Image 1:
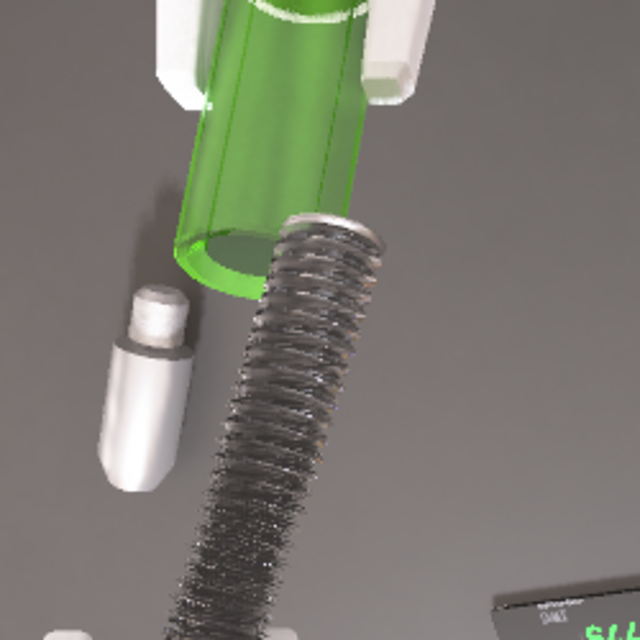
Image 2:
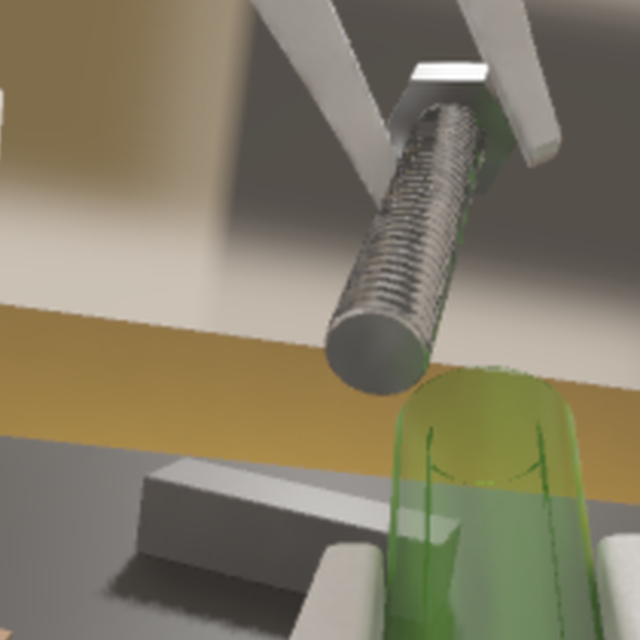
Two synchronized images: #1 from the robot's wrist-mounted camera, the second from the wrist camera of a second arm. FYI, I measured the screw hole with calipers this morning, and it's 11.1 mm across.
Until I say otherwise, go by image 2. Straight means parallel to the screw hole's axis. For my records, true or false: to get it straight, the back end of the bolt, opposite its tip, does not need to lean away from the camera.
True
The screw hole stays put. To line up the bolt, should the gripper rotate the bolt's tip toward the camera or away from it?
Rotate the tip 4° away from the camera.
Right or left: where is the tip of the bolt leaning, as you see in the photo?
left
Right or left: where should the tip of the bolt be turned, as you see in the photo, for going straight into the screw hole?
right
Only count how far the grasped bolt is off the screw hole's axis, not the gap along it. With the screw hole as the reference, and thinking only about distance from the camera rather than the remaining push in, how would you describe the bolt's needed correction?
Further from the camera
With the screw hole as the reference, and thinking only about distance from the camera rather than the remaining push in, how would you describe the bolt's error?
Closer to the camera than the target
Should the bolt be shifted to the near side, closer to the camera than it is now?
No
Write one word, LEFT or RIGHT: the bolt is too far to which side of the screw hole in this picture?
LEFT
